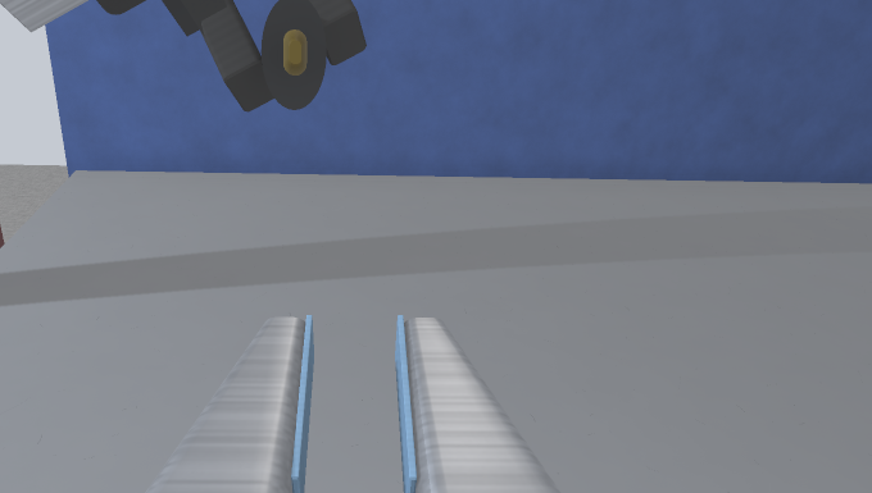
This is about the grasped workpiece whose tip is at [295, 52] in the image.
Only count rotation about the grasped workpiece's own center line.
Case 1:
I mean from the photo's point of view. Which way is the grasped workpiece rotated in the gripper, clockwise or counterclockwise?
clockwise

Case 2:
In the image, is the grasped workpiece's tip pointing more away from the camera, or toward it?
toward

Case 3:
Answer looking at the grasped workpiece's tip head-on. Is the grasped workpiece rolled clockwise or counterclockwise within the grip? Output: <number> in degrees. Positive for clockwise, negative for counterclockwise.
29

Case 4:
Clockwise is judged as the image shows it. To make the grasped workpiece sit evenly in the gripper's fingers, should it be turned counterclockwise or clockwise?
counterclockwise

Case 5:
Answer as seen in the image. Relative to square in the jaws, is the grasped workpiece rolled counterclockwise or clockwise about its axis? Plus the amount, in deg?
clockwise, 29°
